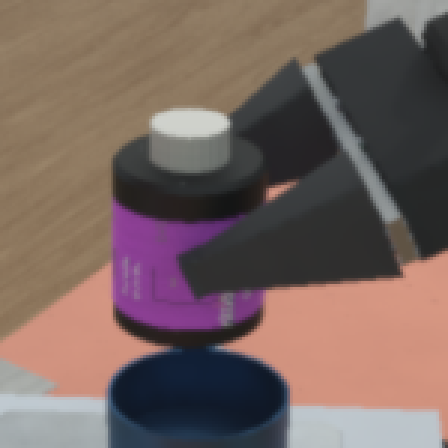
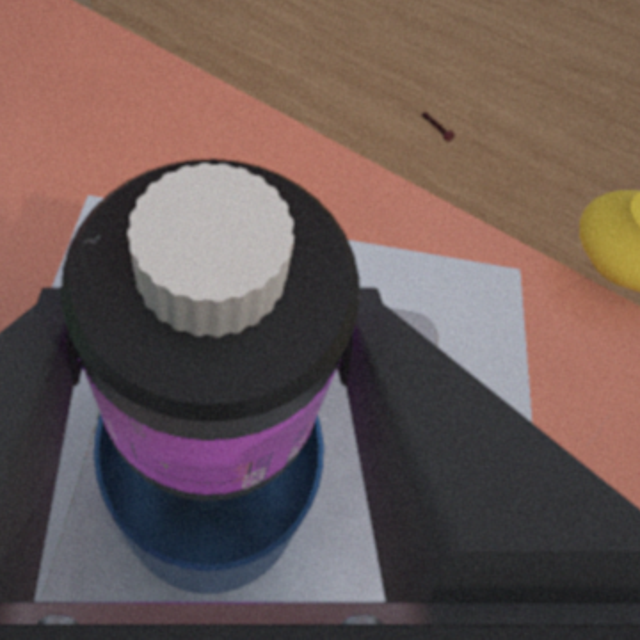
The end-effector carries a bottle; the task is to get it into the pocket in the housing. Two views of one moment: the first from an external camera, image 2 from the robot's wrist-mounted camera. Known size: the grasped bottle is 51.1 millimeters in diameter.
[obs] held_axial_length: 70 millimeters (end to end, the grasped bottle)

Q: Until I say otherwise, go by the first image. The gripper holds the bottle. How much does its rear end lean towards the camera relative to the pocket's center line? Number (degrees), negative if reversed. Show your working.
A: If it were straight, the bottle would be seen about 62° from end-on
It's seen about 62° from end-on
Its rear end leans 62 - 62 = 0°
So: 0
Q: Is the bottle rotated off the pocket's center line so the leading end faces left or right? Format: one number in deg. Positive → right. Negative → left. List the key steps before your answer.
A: Leading end at (188, 316)
50 mm back along its center line: (189, 180)
If it were straight, that would be at (189, 180)
The difference has a component of 0.1 px left
At about 3.07 px/mm, that's 0.1 / 3.07 = 0.0 mm
Its rear end leans asin(0.0 / 50) = 0° that way
So: 0
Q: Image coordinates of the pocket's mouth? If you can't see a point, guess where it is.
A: (198, 392)
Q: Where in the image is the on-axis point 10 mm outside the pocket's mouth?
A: (198, 366)
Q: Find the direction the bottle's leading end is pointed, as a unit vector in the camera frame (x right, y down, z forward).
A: [-0.01, 0.90, 0.45]
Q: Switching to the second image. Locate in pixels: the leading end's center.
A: (209, 389)
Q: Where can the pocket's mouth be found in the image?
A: (208, 440)
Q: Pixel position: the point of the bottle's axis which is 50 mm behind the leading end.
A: (210, 290)
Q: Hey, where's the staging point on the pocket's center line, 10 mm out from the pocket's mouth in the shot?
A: (208, 429)
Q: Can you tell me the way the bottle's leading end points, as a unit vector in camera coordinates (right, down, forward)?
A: [-0.01, 0.58, 0.81]
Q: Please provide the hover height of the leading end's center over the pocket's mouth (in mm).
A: 29.9 mm
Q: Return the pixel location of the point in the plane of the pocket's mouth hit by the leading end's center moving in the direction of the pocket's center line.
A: (209, 427)
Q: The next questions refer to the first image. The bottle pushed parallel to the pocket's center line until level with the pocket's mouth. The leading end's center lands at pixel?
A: (187, 392)
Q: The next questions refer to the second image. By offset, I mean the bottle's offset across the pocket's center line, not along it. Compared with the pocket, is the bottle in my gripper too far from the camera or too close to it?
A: It's too far from the camera.
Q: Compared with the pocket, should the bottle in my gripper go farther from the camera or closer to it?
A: It should go closer to the camera.
